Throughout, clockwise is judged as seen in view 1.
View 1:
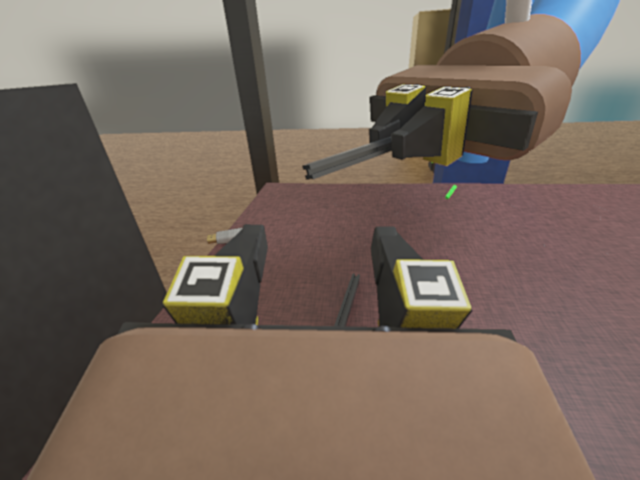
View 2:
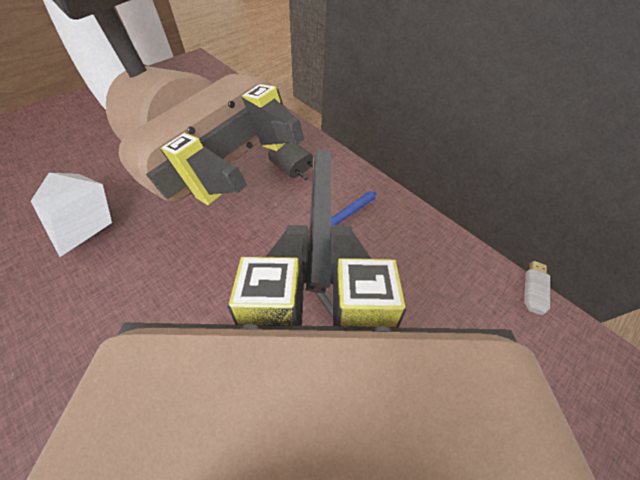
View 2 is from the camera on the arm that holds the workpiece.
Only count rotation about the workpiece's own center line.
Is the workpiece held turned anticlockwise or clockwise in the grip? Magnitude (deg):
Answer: Anticlockwise, 18°

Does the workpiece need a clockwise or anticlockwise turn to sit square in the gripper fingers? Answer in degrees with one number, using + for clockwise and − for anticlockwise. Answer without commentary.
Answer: 18

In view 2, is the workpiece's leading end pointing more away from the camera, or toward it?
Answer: Away
